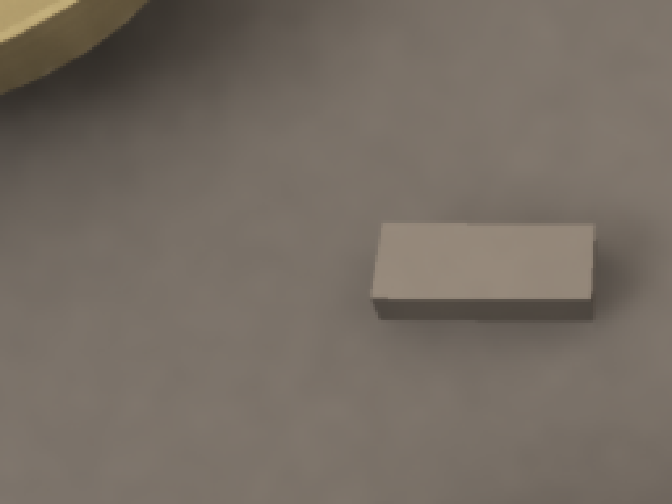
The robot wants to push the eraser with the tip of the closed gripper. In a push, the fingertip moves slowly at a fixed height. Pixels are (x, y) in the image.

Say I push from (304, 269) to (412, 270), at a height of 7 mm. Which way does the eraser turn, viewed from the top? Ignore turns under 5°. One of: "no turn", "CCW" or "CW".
no turn

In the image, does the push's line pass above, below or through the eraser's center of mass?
Through it

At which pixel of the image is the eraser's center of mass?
(487, 272)

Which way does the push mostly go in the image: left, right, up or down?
right
